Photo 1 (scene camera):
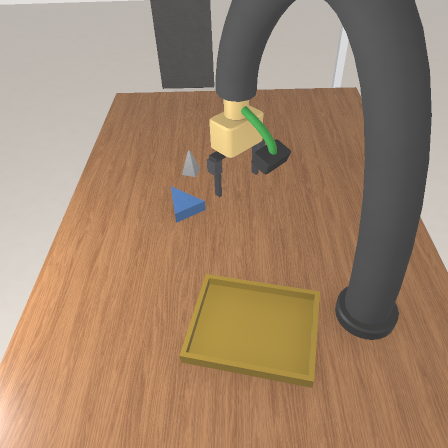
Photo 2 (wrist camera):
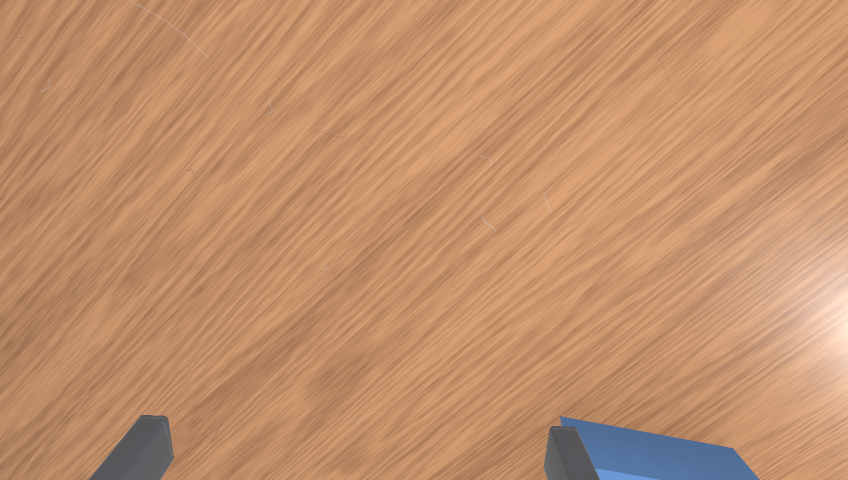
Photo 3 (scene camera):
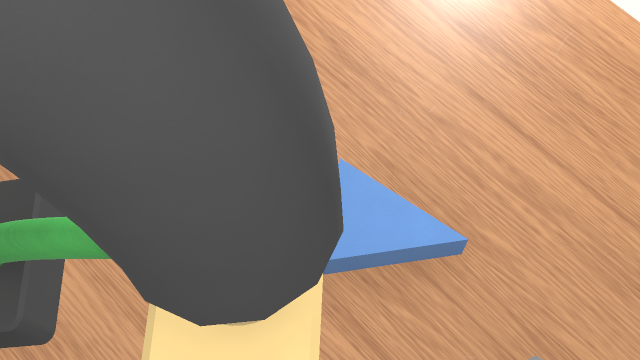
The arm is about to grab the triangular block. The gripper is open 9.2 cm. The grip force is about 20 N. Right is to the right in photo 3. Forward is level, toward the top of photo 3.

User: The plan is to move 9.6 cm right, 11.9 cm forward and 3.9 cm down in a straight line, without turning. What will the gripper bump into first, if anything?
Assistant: The triangular block
